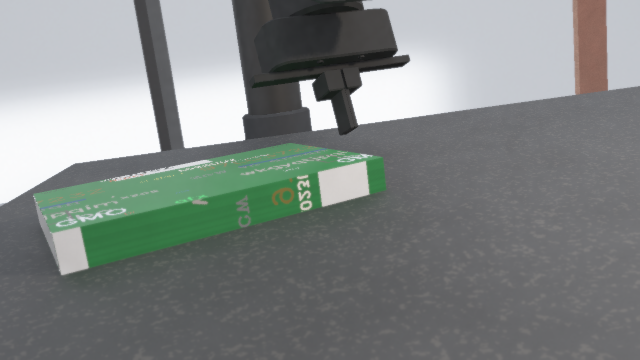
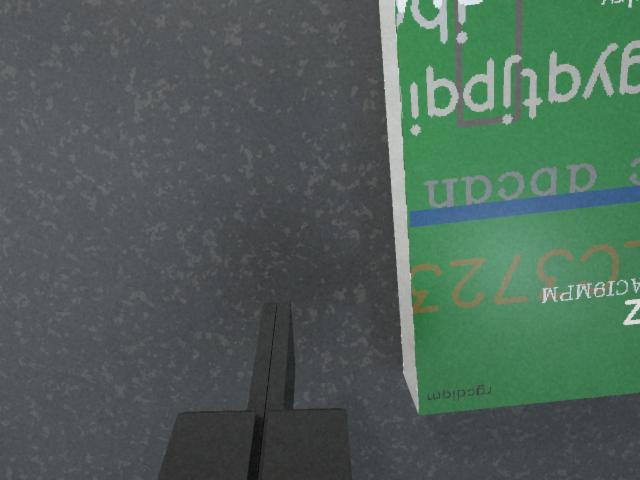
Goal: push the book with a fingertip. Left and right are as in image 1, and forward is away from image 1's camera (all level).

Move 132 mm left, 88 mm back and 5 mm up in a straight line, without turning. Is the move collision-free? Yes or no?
Yes
